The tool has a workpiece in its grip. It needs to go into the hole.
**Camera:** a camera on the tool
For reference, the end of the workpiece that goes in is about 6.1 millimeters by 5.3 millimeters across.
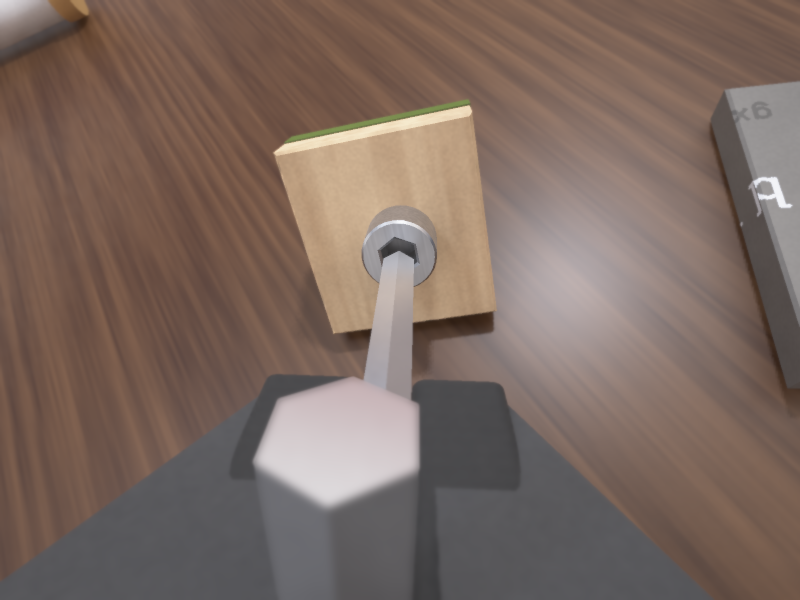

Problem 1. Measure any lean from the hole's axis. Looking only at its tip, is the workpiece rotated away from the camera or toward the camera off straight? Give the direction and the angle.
Away from the camera, 2.0°
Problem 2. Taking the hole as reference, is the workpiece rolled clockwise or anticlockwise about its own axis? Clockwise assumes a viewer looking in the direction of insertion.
clockwise
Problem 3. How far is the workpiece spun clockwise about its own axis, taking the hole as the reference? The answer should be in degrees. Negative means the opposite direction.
12.8
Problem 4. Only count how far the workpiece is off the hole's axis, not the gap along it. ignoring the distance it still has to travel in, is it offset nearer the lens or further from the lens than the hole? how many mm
further from the lens, 0.6 mm
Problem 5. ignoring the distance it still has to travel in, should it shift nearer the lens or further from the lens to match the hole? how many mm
nearer the lens, 0.6 mm
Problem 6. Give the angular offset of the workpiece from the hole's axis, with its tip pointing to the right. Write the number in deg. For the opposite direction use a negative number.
-1.4
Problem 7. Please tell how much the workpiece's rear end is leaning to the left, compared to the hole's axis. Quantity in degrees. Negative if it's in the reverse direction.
-1.4
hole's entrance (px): (398, 257)
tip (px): (398, 266)
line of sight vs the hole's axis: 25.2 degrees
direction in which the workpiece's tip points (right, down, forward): [0.03, -0.47, 0.88]
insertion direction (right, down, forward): [0.06, -0.50, 0.86]
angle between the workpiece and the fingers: 0.0 degrees
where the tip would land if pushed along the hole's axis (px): (399, 260)
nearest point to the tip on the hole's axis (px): (398, 262)
